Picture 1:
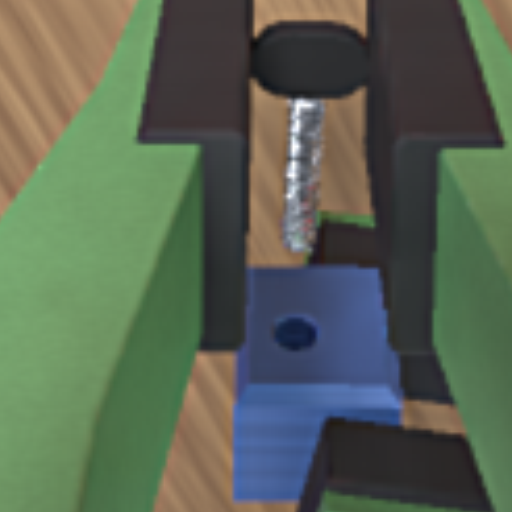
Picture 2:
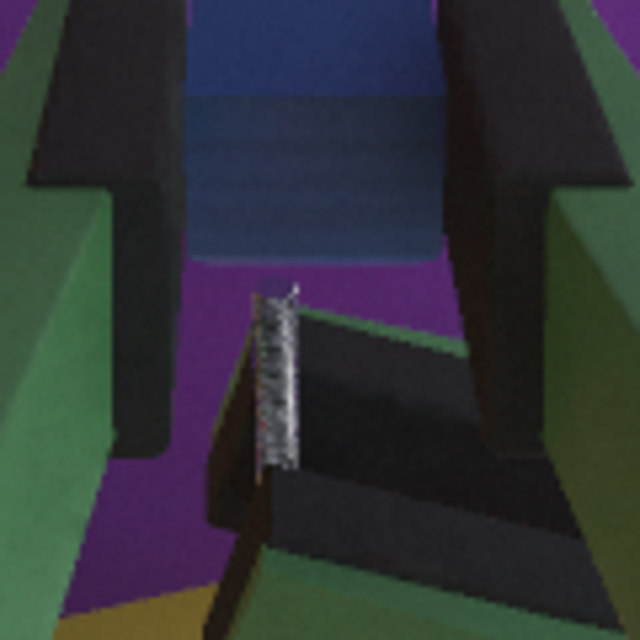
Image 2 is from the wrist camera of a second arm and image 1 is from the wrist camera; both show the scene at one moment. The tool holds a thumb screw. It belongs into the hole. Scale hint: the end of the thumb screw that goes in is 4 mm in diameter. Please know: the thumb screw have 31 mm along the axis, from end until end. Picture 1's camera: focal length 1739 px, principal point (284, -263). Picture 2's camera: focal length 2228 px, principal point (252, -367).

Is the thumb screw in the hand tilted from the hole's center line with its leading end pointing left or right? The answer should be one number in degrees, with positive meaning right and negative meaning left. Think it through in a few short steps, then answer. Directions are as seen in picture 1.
Leading end at (297, 239)
30 mm back along its center line: (312, 32)
If it were straight, that would be at (304, 29)
The difference has a component of 8.5 px right
At about 9.43 px/mm, that's 8.5 / 9.43 = 0.9 mm
Its rear end leans asin(0.9 / 30) = 2° that way, so its leading end points left
Answer: -2

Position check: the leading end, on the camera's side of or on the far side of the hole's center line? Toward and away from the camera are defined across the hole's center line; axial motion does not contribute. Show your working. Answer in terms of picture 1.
Picture 1: leading end at (297, 239), hole at (295, 331)
Picture 2: leading end at (274, 287), hole at (324, 193)
Let g be the gap along the axis, d the offset away from picture 1's camera, and s the offset to the right in picture 1
s ≈ 0.0 mm
In picture 1 it looks 10.0 mm out along the axis: 0.69 g + 0.73 d = 10.0
In picture 2 it looks -4.4 mm across the axis (right is positive): -1.0 d + 0.07 s = -4.4
Solving: g = 9.8 mm, d = 4.4 mm
Answer: far side
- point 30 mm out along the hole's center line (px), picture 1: (301, 128)
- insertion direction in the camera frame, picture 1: [-0.02, 0.89, 0.46]
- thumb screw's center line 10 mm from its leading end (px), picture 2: (276, 381)
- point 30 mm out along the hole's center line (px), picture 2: (321, 468)
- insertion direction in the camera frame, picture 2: [0.00, -0.94, -0.35]
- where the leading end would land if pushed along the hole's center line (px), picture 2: (274, 193)
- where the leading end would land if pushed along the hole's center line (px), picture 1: (296, 302)

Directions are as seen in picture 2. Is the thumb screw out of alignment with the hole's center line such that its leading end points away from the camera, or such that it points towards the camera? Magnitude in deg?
2° away

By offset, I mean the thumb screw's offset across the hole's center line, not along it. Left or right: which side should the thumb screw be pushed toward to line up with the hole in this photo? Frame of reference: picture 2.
right

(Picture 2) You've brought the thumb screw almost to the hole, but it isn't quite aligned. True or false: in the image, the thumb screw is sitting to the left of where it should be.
True

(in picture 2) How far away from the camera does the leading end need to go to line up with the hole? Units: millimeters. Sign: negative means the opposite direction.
0.2
